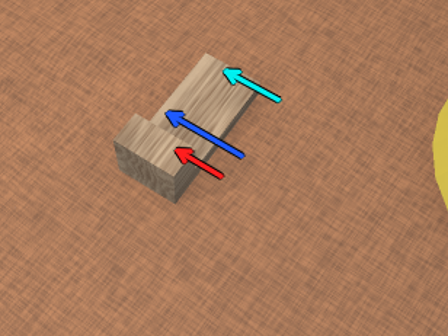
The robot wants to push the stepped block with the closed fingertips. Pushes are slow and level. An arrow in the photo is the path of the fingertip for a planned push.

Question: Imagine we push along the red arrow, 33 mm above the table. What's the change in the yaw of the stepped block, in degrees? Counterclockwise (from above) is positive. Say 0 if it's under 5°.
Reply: -16
